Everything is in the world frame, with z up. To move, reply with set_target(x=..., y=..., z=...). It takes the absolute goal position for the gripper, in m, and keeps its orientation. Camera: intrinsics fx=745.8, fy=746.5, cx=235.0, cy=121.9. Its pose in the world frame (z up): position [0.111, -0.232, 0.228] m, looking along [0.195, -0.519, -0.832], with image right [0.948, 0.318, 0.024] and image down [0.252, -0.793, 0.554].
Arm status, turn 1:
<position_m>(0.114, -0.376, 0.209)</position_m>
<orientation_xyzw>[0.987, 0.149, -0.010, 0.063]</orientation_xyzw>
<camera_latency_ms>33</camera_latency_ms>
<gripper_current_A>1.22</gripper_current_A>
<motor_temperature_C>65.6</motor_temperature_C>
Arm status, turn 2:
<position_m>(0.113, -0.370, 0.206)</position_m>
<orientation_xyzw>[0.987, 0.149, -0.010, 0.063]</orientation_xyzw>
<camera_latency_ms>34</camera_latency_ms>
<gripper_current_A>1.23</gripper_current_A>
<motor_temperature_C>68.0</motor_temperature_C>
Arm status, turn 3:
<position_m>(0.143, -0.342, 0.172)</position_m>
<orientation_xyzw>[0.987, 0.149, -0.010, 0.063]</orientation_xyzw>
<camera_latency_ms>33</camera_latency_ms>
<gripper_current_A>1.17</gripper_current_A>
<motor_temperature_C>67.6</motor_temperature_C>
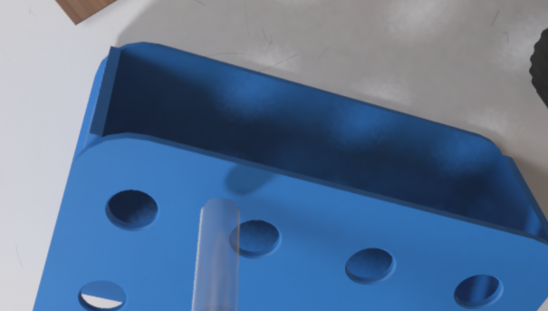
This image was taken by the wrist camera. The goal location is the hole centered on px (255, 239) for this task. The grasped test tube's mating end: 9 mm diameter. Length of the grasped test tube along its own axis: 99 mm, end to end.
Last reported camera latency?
33 ms
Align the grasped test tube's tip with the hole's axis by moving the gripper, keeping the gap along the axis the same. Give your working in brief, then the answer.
Now at (0.143, -0.342, 0.172)
Move by (0.012, -0.010, 0.000)
x: 0.143 + 0.012 = 0.155
y: -0.342 - 0.010 = -0.352
z: 0.172 + 0.000 = 0.172
Final answer: set_target(x=0.155, y=-0.352, z=0.172)
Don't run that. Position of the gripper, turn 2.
(0.113, -0.370, 0.206)
